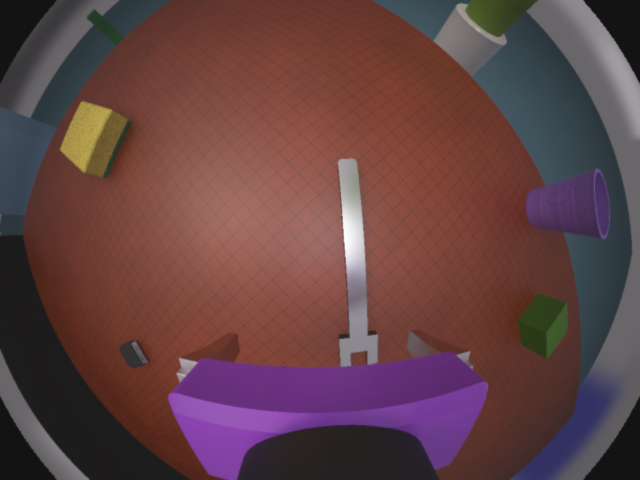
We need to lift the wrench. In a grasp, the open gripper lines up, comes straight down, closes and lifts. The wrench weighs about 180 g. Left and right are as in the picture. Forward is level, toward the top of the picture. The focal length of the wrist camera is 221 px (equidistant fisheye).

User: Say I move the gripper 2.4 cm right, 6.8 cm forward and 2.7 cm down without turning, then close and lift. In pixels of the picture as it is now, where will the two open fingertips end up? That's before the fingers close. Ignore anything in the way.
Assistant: (279, 233) and (429, 233)

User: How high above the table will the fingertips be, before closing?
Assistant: 1.7 cm

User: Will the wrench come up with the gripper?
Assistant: No.

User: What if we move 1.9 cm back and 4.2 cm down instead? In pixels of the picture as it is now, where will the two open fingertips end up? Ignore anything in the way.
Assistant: (257, 338) and (386, 336)

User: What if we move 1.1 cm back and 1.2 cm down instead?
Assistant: (246, 348) and (400, 345)

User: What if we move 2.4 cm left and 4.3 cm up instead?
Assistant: (171, 372) and (394, 385)

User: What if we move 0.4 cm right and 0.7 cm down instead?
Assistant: (247, 338) and (409, 334)

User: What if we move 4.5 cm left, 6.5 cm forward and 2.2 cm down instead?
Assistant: (187, 237) and (337, 236)

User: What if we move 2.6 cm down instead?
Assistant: (250, 326) and (395, 323)

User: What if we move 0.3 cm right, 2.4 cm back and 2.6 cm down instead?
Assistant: (256, 354) and (396, 350)
